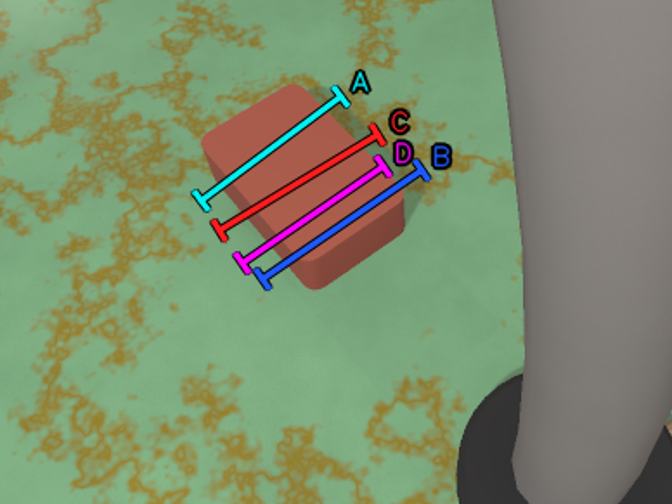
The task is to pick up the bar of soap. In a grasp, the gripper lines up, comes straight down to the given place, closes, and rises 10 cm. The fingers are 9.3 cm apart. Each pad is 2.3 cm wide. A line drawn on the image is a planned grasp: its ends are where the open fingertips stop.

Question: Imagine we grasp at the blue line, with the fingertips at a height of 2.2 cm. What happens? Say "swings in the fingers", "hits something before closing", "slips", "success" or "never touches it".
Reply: success
